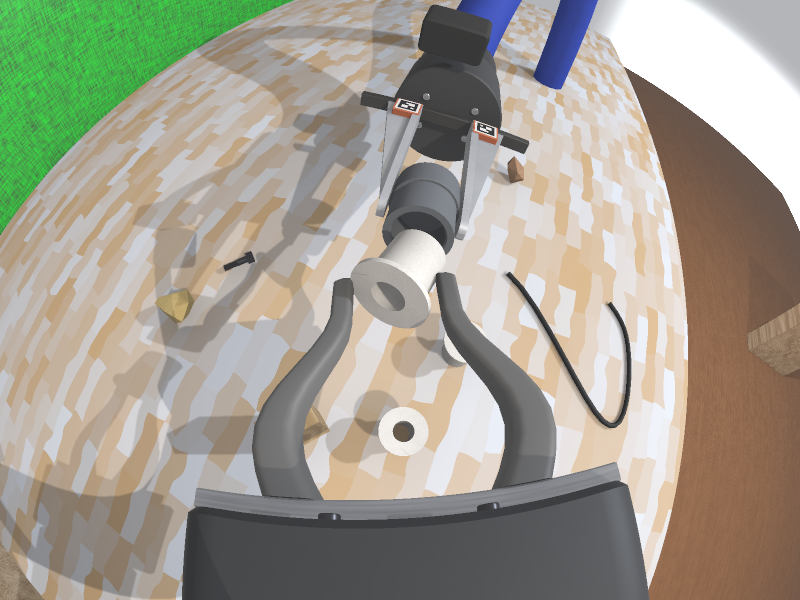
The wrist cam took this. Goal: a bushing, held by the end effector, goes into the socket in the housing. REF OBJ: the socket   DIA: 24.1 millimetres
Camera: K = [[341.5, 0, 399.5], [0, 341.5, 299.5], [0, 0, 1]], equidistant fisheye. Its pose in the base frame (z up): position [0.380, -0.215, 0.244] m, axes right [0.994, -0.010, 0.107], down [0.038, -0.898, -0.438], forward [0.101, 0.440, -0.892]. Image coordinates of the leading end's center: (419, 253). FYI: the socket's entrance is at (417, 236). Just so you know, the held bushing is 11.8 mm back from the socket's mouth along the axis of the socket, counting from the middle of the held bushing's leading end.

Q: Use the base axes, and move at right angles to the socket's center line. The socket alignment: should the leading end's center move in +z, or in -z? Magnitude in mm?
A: -z, 0.5 mm
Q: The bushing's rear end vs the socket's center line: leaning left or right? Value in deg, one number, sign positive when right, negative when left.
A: -17
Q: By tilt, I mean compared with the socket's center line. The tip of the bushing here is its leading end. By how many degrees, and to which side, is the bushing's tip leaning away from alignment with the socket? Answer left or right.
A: 17 degrees, right
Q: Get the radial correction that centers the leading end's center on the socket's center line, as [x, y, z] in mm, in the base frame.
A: [-2.0, 0.3, -0.5]
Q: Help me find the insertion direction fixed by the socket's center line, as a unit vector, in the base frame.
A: [0.21, 0.95, -0.25]
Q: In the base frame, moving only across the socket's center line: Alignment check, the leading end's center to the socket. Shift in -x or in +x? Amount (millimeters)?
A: -x, 2.0 mm
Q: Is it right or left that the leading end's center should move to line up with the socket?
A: left
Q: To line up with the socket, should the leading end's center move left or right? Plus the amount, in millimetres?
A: left, 2.1 mm
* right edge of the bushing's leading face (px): (445, 265)
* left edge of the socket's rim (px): (390, 230)
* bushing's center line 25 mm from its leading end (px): (390, 293)
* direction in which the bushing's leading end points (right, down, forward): [0.45, -0.66, 0.60]
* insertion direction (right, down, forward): [0.17, -0.73, 0.66]
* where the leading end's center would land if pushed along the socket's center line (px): (422, 236)
